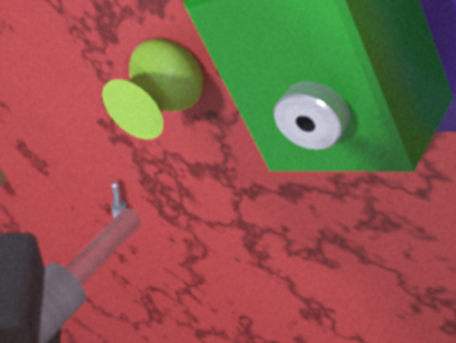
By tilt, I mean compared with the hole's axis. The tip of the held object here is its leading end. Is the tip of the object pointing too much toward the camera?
No
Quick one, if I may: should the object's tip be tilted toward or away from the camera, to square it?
Toward
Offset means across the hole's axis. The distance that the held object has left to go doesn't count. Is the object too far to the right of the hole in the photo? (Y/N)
N
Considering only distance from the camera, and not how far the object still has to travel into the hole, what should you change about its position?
Move it farther from the camera
